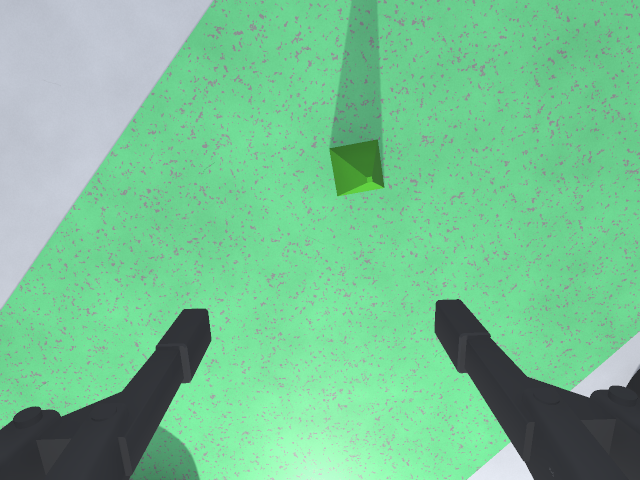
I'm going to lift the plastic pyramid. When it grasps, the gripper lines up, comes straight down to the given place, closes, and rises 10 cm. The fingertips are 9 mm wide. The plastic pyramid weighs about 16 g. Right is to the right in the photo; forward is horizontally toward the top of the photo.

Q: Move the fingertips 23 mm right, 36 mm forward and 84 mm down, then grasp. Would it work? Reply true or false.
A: true

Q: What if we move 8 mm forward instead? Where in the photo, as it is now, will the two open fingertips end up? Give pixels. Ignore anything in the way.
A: (208, 302) and (436, 293)

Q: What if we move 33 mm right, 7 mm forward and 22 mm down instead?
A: (312, 279) and (506, 272)

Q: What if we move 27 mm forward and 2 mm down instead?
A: (205, 243) and (439, 234)

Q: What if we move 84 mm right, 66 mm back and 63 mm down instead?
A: (409, 379) and (547, 374)

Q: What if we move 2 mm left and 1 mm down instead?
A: (204, 323) and (426, 315)

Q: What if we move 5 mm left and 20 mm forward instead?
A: (190, 267) and (424, 259)
